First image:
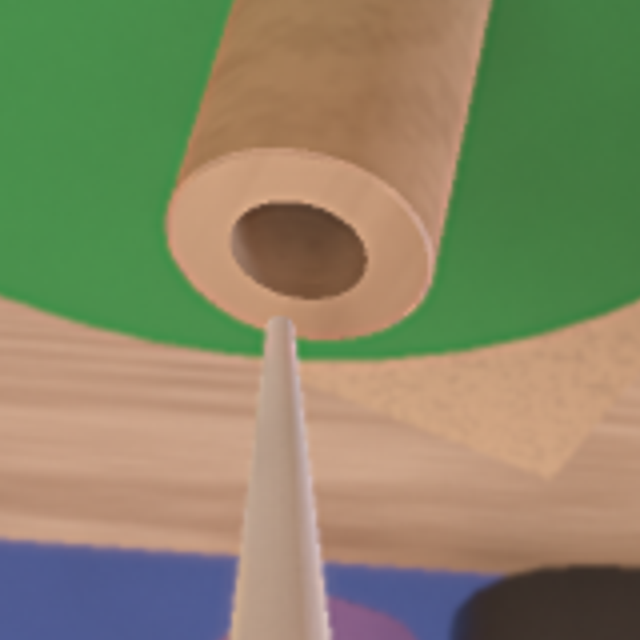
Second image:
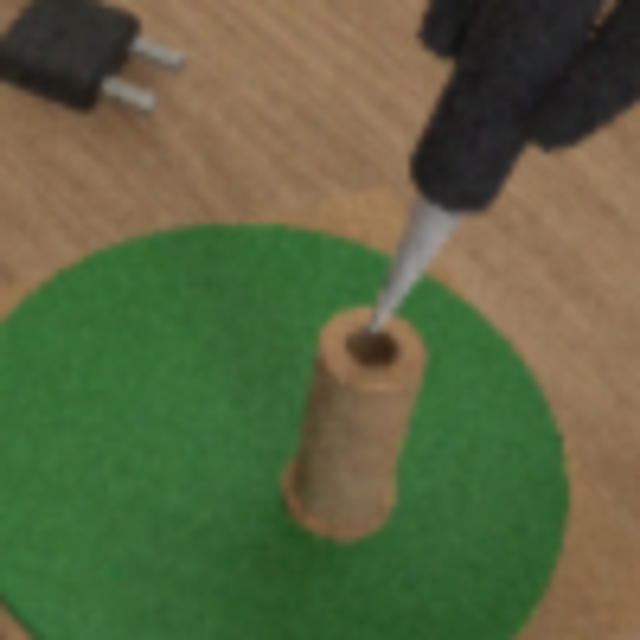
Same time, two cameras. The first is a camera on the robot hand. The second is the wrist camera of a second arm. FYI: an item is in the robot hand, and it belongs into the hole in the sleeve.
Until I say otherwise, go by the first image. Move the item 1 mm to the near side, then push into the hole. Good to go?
No. Swing the item's back end 11° left, pivoting on its tip. Then make that move, and push it straight in.
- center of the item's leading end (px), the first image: (279, 324)
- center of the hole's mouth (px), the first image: (298, 251)
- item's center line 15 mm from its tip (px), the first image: (279, 472)
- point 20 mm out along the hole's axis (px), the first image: (248, 439)
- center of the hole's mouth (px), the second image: (372, 347)
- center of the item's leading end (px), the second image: (372, 328)
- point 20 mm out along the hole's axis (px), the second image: (388, 280)
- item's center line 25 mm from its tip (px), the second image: (411, 256)
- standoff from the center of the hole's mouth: 7 mm
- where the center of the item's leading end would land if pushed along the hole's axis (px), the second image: (367, 350)
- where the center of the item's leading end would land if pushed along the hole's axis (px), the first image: (296, 262)
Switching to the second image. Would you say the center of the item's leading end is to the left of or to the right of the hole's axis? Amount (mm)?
1 mm left
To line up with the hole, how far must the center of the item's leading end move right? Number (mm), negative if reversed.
1
